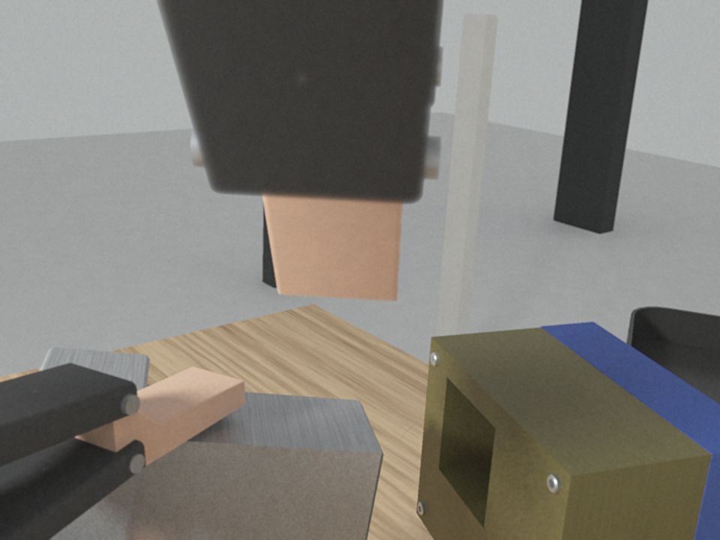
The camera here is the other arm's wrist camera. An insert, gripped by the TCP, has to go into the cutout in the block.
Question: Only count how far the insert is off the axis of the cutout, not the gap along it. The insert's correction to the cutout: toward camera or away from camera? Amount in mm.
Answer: Toward camera, 2 mm.

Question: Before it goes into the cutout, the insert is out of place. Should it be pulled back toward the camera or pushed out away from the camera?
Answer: Pulled back

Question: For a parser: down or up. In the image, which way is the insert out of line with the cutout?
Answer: down

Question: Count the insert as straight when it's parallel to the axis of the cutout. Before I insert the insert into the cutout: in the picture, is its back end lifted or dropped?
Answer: Lifted

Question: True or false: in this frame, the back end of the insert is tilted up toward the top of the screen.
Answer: True

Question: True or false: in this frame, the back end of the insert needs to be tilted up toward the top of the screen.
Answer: False

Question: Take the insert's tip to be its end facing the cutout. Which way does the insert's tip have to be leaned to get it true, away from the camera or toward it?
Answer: Away

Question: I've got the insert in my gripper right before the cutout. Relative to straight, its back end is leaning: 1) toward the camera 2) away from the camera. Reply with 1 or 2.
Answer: 2

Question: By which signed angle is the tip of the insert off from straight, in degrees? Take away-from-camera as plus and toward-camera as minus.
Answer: -2°
